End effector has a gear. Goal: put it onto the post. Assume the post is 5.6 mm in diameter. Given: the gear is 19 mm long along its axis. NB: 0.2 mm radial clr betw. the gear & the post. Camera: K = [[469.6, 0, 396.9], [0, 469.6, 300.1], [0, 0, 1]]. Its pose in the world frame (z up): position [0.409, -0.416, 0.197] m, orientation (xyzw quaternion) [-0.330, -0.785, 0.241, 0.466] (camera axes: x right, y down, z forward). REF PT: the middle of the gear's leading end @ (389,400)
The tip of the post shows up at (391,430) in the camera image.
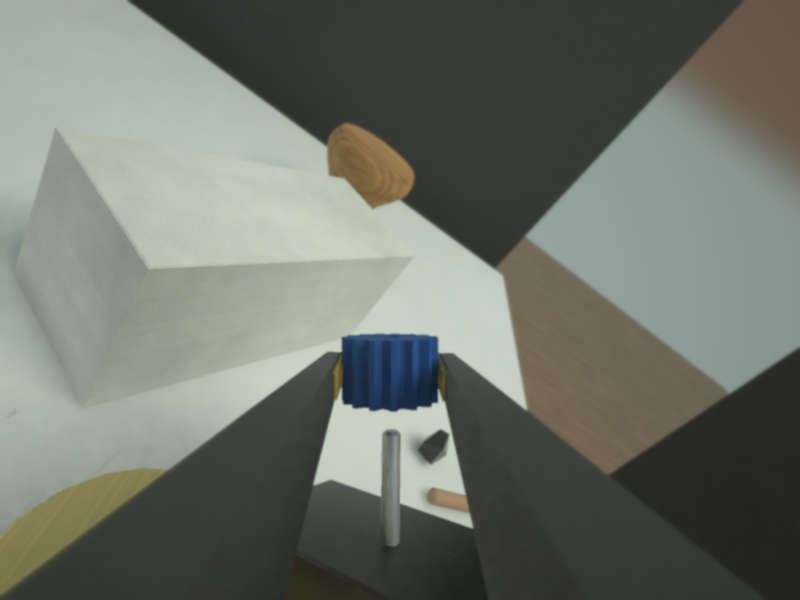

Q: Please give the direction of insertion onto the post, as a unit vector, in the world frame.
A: [0.33, 0.66, -0.68]
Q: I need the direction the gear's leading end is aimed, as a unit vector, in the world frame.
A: [0.29, 0.66, -0.69]
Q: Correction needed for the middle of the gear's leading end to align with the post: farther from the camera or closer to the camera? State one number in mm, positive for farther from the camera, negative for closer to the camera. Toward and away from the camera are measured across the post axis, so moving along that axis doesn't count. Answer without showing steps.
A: 0.0
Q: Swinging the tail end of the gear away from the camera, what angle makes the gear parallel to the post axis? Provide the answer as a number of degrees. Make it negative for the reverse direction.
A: 2
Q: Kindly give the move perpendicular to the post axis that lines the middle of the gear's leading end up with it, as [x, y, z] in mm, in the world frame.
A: [-0.2, 0.4, 0.3]
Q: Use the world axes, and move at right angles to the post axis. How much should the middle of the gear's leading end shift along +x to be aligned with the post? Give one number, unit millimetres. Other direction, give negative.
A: -0.2
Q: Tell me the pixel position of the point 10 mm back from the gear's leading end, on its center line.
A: (390,366)
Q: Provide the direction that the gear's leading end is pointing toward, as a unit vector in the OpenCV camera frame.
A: [0.00, 1.00, 0.00]
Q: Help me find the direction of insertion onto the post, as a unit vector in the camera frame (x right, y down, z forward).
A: [-0.01, 1.00, -0.03]
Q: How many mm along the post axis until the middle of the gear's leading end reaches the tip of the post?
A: 8.7 mm
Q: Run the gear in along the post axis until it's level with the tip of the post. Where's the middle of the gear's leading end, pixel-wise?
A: (389,430)
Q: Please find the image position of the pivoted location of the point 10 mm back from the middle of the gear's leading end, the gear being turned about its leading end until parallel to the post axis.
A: (390,366)
